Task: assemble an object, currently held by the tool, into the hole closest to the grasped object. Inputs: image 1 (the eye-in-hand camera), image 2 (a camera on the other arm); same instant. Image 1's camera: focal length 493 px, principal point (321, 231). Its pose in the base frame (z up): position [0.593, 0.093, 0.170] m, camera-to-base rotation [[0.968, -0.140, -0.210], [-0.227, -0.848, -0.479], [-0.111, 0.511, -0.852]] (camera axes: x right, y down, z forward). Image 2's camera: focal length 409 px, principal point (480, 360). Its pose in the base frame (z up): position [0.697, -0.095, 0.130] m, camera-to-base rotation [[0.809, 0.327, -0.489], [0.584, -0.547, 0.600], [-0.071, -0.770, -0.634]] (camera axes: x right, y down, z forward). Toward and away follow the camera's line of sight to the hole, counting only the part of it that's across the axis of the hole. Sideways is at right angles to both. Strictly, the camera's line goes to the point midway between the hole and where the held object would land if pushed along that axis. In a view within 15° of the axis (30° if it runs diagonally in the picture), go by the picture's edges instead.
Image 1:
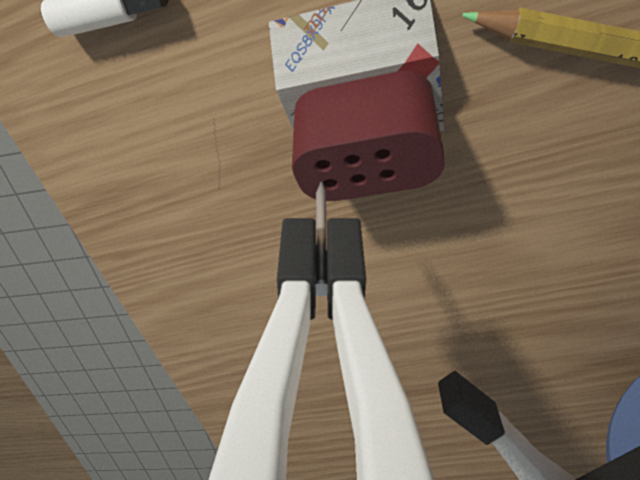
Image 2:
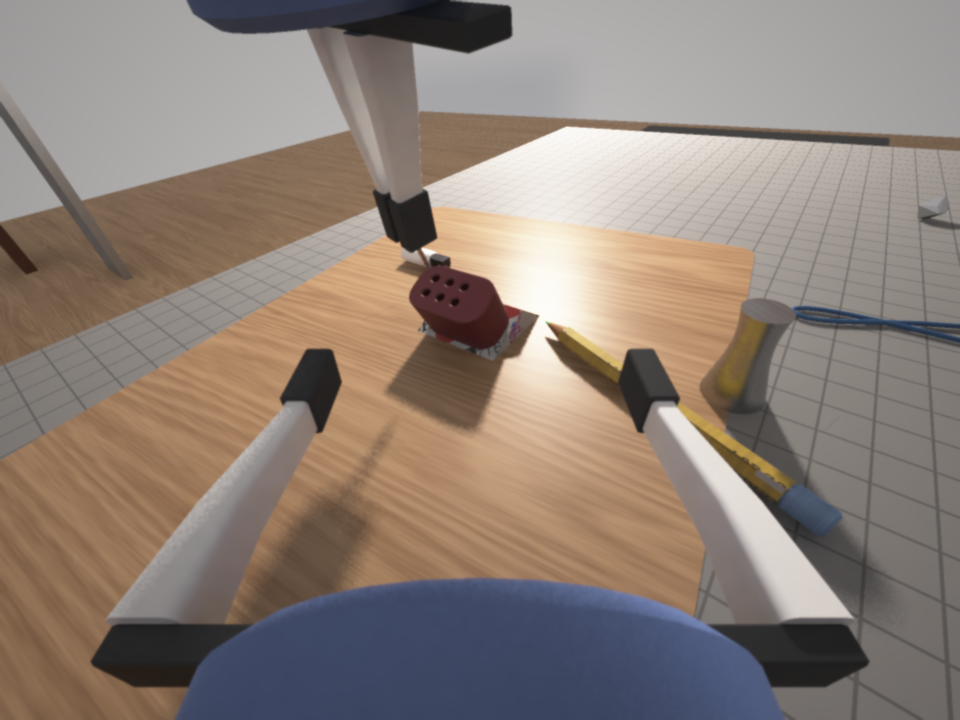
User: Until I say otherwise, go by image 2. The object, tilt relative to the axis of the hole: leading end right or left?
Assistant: left
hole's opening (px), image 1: (322, 166)
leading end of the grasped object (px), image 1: (321, 182)
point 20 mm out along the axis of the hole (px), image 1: (323, 220)
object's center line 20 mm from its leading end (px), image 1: (321, 236)
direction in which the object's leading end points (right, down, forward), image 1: [0.00, -0.79, 0.61]
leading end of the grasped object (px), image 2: (429, 268)
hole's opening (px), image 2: (435, 278)
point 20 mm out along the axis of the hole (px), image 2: (417, 251)
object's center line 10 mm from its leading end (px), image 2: (421, 254)
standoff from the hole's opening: 7 mm
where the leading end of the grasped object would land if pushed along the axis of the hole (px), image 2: (435, 277)
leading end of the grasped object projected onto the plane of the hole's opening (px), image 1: (321, 165)

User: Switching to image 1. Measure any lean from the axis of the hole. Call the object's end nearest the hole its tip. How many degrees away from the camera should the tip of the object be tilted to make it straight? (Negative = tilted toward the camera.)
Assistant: -4°

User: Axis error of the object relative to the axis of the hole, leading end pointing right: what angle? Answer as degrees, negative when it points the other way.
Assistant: 0
